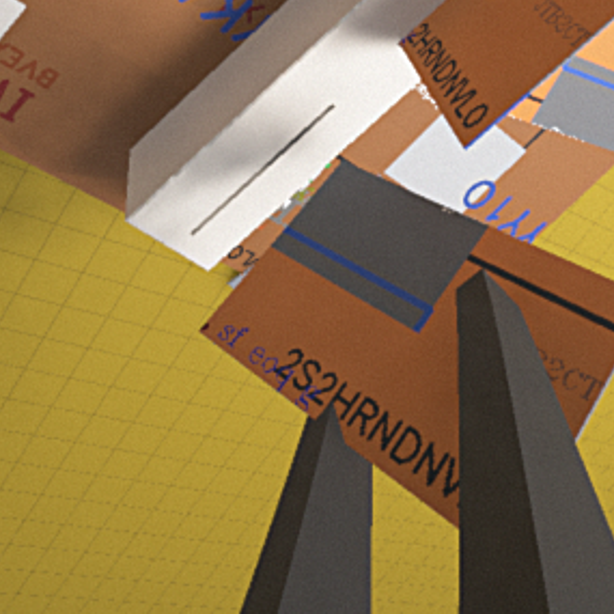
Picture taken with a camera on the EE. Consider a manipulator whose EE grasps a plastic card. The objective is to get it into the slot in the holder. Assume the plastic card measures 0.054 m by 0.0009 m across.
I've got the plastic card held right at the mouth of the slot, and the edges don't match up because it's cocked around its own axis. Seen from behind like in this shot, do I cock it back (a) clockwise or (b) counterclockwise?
b
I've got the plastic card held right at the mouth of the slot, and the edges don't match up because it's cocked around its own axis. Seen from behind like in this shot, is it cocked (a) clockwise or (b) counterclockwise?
a
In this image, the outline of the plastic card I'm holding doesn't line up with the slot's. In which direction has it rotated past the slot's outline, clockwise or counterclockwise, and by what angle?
Clockwise, 15°.
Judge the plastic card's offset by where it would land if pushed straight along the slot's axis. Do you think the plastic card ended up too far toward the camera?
No
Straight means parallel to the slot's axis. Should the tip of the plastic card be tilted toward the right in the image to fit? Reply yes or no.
yes
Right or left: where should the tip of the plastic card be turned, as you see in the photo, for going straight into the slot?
right
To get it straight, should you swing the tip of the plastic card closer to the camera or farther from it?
closer
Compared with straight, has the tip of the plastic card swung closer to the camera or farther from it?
farther
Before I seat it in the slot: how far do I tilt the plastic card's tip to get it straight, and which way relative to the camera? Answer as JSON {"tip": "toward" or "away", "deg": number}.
{"tip": "toward", "deg": 3}
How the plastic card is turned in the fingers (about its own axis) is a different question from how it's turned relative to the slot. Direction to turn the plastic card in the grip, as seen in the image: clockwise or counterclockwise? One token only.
counterclockwise
